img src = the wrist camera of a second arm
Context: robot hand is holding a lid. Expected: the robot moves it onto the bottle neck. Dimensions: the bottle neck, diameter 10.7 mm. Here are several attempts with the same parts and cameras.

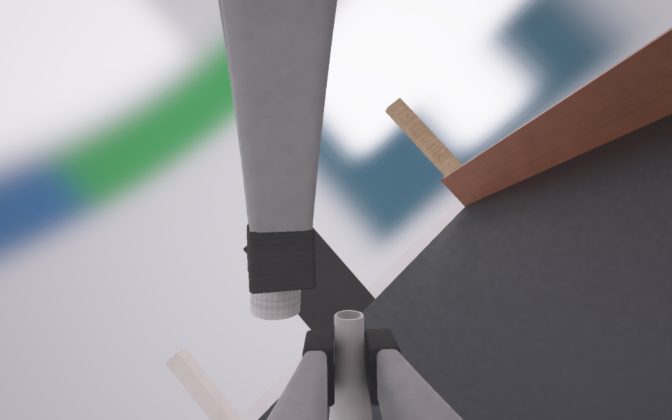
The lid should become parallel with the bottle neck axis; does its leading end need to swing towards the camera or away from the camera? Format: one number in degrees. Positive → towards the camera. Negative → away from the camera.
4
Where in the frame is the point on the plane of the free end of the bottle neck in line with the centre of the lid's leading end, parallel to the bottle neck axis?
(275, 325)
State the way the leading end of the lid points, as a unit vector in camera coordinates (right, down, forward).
[-0.04, 1.00, 0.07]

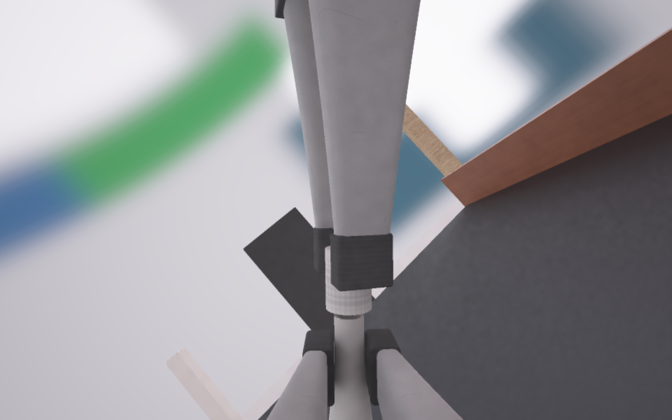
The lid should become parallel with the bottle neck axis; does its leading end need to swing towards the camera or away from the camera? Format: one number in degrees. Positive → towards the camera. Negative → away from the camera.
0
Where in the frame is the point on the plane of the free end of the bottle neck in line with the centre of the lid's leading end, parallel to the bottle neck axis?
(349, 314)
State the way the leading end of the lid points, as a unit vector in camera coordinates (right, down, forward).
[0.02, 1.00, 0.01]

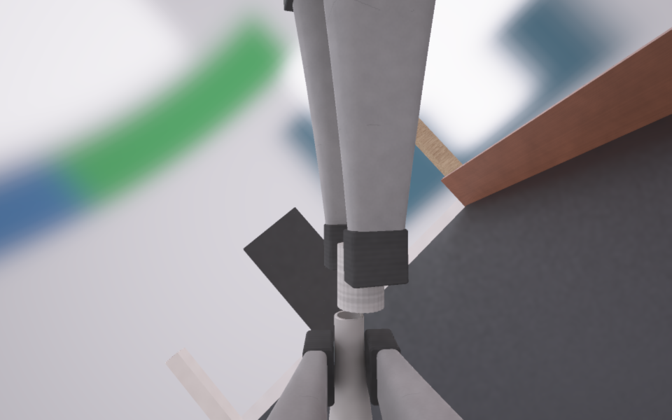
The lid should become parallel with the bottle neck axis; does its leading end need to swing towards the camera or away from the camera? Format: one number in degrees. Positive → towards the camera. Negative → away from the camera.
-1
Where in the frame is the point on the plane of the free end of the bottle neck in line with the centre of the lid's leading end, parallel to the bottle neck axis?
(360, 317)
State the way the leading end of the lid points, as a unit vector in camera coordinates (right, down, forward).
[0.00, 1.00, -0.01]

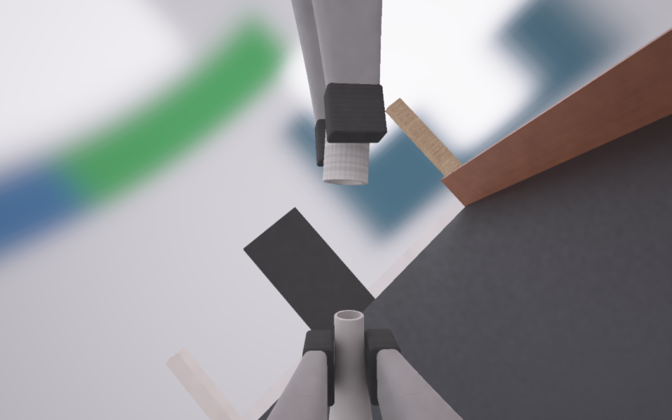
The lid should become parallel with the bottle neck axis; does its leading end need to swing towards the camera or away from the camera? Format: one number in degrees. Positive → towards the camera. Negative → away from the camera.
-4
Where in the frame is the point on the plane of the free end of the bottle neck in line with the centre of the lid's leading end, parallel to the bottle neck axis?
(347, 312)
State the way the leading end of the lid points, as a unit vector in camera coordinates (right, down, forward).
[-0.06, 1.00, -0.06]
